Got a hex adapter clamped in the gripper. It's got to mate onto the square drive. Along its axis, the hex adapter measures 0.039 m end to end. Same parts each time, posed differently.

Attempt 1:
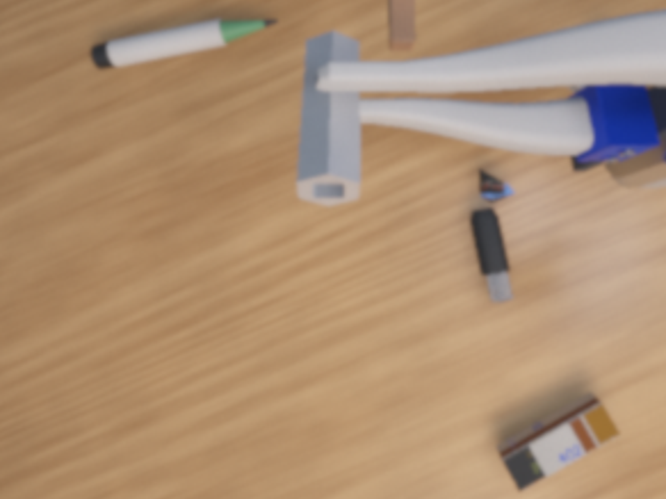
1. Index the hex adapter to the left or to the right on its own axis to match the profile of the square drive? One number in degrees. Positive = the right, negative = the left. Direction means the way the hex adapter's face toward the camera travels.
-1
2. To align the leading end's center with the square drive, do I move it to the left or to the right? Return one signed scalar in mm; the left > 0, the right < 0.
-17.2
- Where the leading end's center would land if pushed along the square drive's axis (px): [333, 43]

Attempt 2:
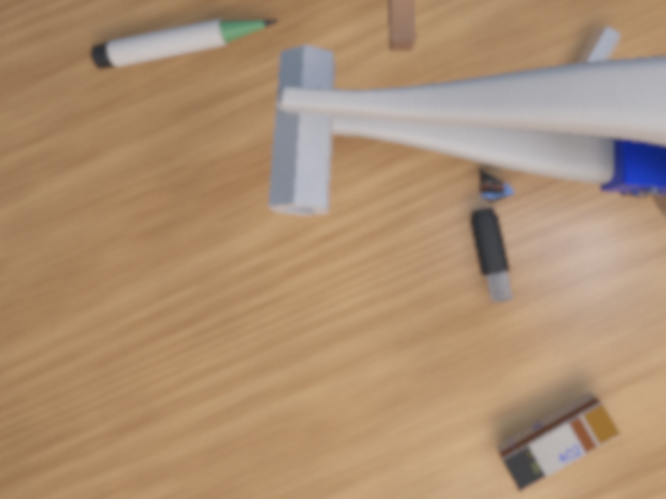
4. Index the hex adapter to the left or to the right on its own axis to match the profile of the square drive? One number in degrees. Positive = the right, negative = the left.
5
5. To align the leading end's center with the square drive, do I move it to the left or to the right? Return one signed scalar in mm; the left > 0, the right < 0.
-23.4
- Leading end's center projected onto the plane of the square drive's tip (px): [308, 48]

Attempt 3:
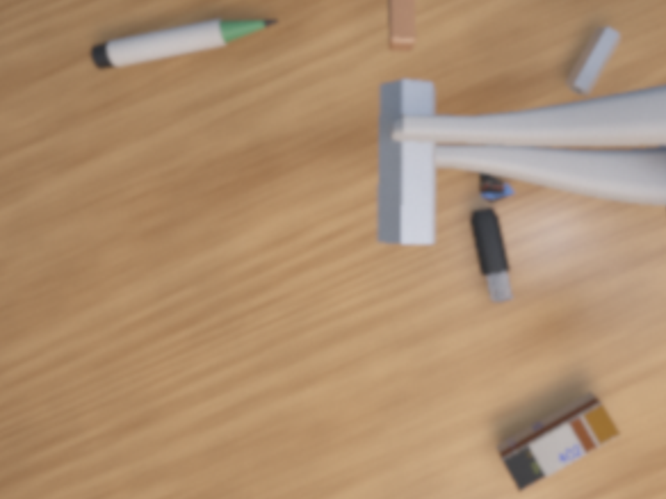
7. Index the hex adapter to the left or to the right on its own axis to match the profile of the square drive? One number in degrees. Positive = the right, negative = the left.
15
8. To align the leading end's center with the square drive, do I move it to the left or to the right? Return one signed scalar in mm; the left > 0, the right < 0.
1.4
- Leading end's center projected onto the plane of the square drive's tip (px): [407, 52]

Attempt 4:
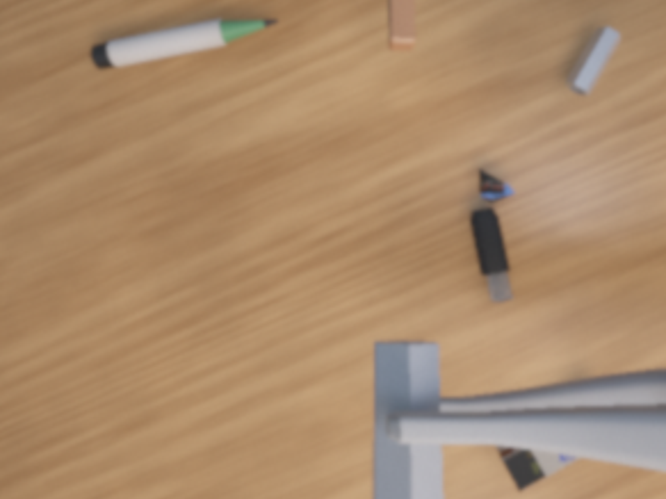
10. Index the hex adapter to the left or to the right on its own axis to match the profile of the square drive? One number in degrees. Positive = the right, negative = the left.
0
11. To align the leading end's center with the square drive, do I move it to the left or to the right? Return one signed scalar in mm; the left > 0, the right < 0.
0.0
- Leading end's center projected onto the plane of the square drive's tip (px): [401, 46]
